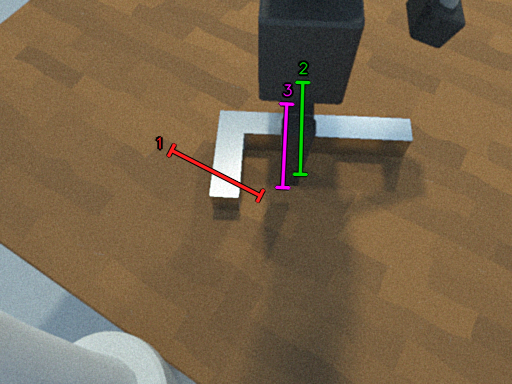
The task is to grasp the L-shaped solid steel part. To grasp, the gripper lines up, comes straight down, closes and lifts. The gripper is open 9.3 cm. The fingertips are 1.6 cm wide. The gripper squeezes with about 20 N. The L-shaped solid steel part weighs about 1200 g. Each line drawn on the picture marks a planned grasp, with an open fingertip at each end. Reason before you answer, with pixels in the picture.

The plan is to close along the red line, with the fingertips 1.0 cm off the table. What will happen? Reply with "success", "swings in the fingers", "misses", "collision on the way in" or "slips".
Open fingertips: (171, 150) and (260, 195)
Way in: clear.
The fingers overlap it by 1.8 cm from their tips.
Width at the pads: 2.9 cm
Once gripped, the pads press on it about 20° from head-on.
Weight: about 1200 g
Center of mass: (290, 143), 6.5 cm horizontally from the middle of where it's gripped
That's more twist than the pads can resist.
Answer: swings in the fingers
